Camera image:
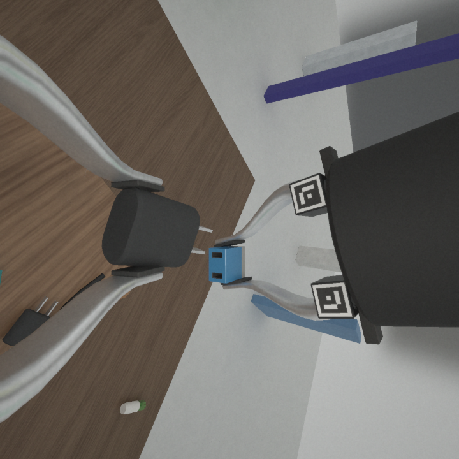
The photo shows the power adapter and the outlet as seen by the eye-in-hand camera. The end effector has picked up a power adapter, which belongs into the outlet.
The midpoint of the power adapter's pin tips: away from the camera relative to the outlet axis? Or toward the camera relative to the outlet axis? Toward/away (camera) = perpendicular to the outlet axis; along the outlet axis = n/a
Toward
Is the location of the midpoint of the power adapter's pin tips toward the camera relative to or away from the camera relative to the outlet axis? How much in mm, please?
4.4 mm toward
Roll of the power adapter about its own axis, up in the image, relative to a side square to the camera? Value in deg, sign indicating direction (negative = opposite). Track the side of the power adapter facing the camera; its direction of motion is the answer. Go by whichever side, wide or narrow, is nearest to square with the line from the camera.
-10
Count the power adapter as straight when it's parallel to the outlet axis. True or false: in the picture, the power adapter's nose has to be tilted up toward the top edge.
True
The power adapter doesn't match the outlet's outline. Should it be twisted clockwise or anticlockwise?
anticlockwise
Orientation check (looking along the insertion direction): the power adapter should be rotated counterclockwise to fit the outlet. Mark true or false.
True
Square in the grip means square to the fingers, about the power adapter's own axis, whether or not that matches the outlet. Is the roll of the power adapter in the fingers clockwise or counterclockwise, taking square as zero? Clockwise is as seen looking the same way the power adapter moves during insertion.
Clockwise
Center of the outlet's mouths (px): [216, 265]
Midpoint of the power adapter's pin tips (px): [205, 240]
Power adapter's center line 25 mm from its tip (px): [172, 234]
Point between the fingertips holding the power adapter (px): [152, 228]
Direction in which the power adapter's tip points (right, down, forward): [0.54, 0.15, 0.83]
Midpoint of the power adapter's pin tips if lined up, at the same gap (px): [202, 268]
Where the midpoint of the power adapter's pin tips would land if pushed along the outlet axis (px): [219, 239]
